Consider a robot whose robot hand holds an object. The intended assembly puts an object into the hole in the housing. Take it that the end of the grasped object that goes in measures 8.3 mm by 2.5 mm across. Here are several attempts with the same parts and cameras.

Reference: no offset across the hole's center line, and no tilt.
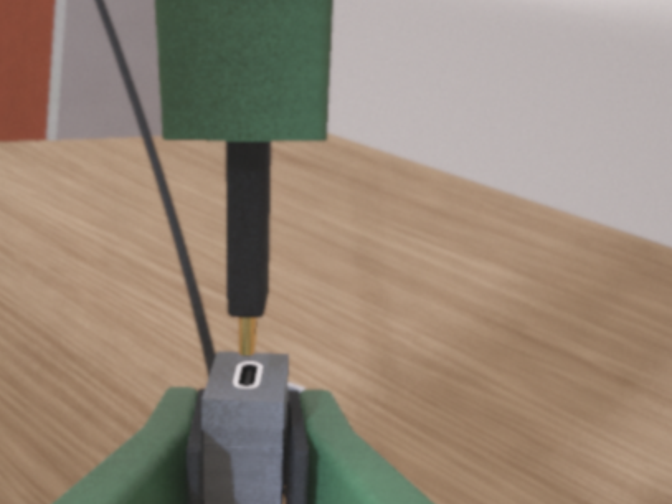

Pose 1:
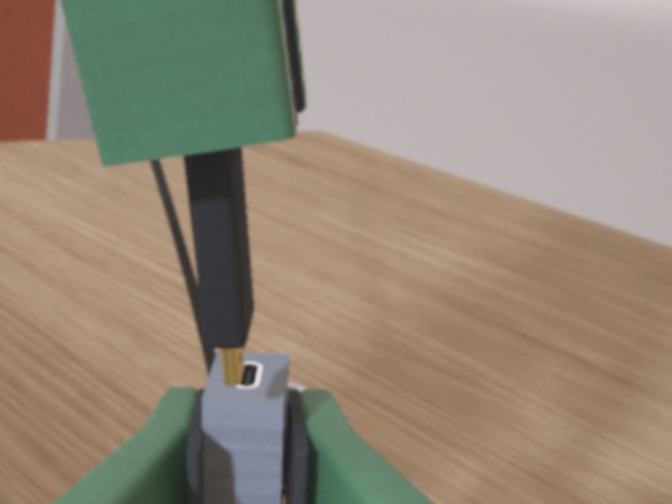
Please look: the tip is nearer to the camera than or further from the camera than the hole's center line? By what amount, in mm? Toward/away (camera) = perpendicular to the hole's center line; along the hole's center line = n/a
nearer, 13.3 mm

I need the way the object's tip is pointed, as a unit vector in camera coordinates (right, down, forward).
[0.10, 0.85, 0.51]

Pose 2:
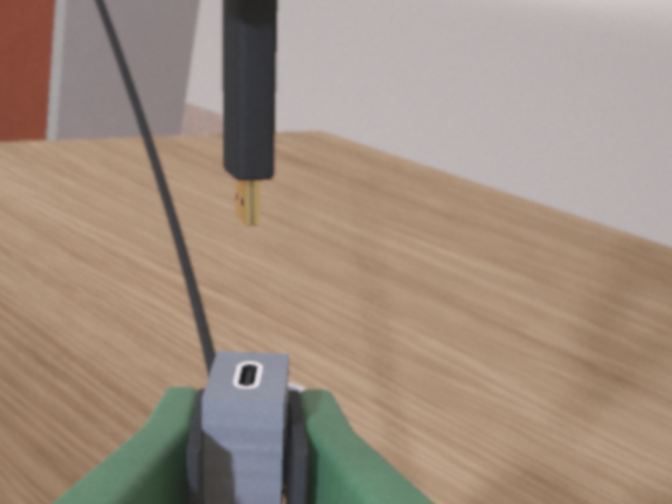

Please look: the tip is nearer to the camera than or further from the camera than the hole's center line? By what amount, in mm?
further, 4.1 mm

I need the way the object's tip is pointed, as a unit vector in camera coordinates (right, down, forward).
[0.01, 0.92, 0.40]

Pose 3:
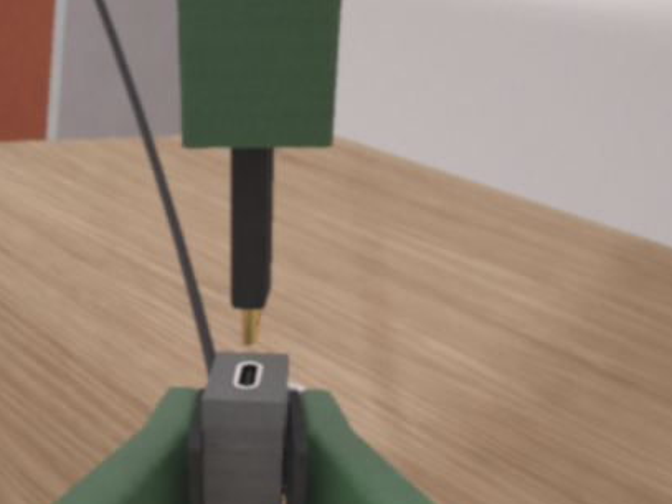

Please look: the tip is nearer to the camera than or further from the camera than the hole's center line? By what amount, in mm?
further, 9.7 mm

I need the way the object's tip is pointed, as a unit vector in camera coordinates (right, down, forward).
[0.01, 0.91, 0.42]

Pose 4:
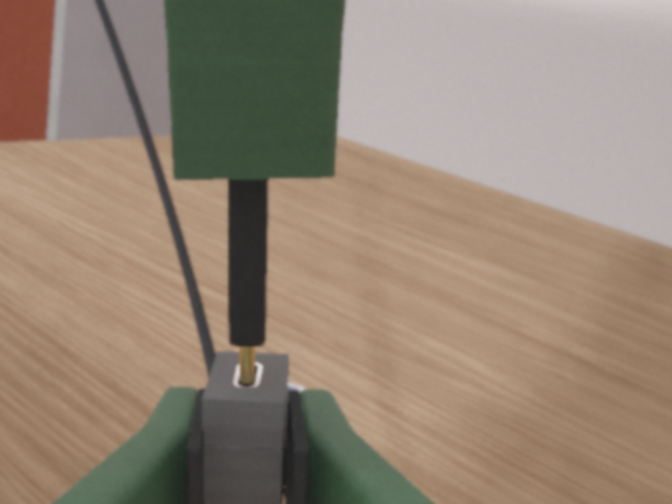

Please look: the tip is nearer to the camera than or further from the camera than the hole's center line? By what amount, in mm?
0.0 mm

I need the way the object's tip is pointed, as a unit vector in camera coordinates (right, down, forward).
[0.01, 0.91, 0.41]

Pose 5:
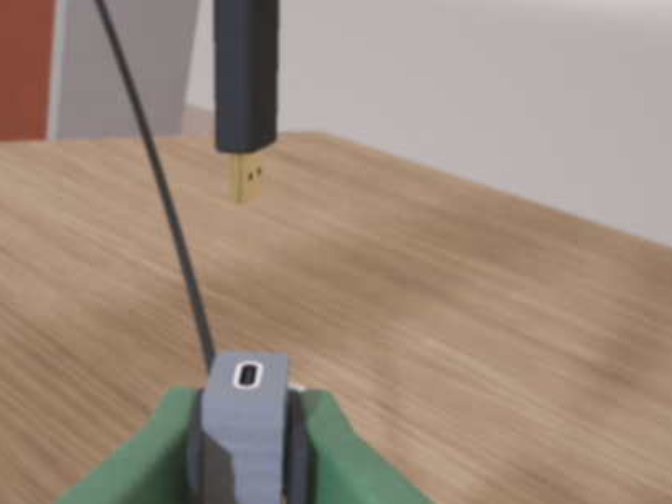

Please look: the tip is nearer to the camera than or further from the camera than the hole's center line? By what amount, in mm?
nearer, 1.5 mm

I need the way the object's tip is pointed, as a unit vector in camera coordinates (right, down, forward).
[0.02, 0.90, 0.43]

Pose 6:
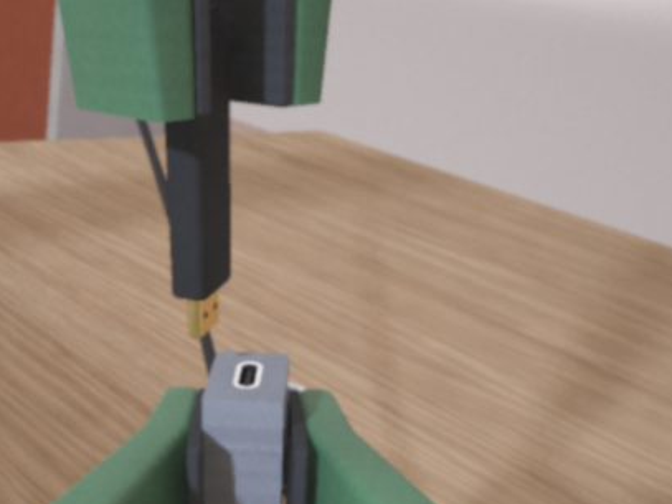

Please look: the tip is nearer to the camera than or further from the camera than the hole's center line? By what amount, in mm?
further, 0.6 mm

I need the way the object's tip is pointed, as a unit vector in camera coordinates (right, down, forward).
[0.02, 0.89, 0.45]

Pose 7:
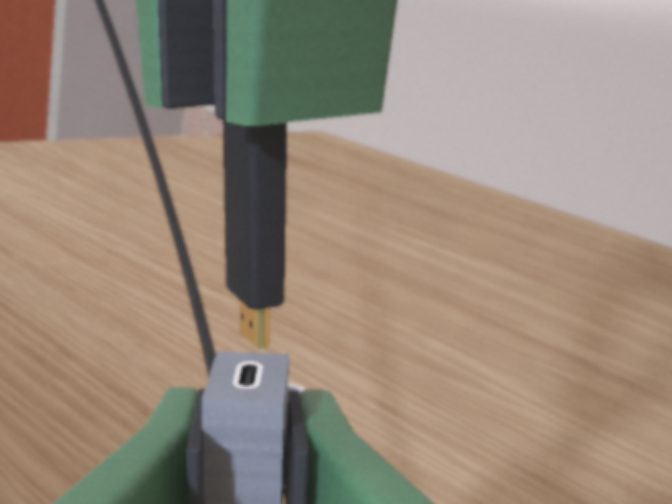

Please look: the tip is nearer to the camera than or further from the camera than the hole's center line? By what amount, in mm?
nearer, 3.4 mm

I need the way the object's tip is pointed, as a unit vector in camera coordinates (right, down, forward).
[0.03, 0.91, 0.42]
